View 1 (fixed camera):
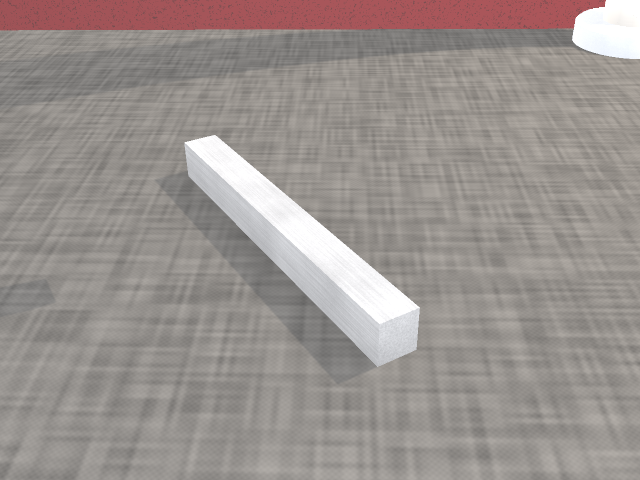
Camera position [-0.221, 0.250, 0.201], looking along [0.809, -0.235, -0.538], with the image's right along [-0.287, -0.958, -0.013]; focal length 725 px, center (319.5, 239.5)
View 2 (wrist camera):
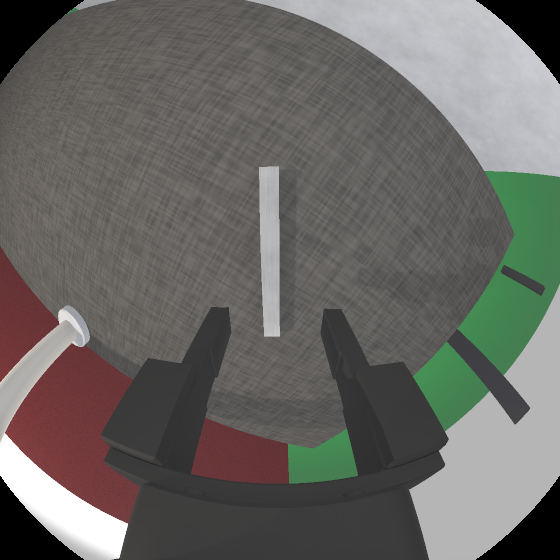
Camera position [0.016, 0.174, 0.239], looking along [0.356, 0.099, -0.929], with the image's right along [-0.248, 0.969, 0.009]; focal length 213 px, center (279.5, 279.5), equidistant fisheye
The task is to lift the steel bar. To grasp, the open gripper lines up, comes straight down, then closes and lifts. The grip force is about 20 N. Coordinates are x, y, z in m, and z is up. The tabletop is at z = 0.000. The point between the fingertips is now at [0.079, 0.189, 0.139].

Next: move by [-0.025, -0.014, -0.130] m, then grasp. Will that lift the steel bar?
Yes.

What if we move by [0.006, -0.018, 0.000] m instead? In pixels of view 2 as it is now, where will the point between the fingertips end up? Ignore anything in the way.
[243, 323]

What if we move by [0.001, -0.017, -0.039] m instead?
[252, 287]

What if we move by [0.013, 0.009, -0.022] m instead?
[285, 322]

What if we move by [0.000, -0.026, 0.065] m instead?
[192, 411]

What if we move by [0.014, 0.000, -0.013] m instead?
[271, 327]

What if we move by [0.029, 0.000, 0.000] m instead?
[265, 357]

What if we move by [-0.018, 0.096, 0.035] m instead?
[449, 354]

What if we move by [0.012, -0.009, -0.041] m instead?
[261, 301]
